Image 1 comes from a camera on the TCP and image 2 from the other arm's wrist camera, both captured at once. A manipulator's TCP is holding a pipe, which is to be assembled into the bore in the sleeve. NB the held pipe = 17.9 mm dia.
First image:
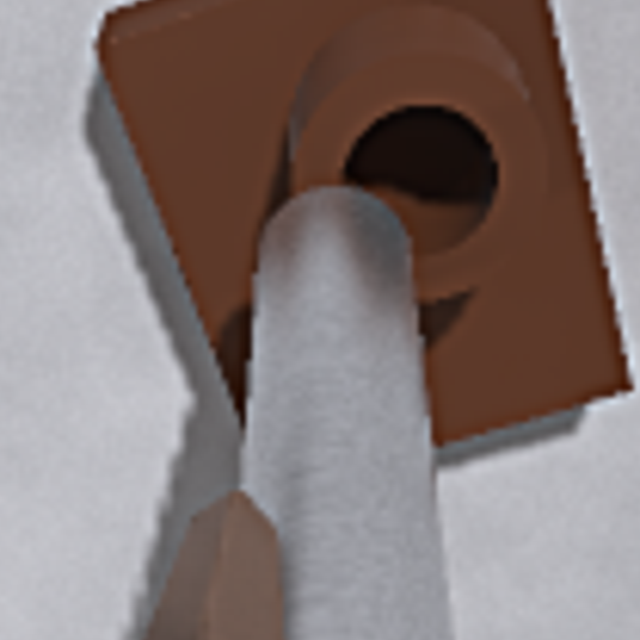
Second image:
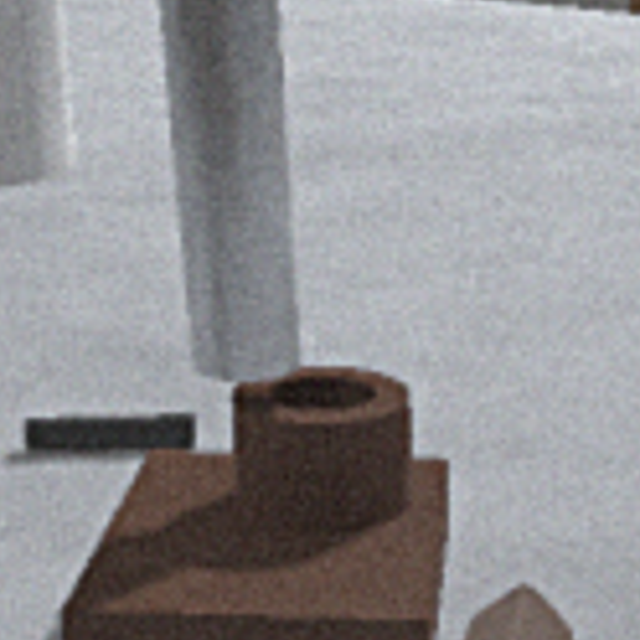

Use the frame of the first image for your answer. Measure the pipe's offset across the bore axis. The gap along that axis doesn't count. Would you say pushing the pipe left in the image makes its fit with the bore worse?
Yes
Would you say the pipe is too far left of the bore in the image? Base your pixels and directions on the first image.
Yes
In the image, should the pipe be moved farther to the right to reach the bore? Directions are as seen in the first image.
Yes
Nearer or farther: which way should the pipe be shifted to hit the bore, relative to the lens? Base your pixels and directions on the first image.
Nearer
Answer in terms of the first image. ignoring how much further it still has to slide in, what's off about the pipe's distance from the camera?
it's too far
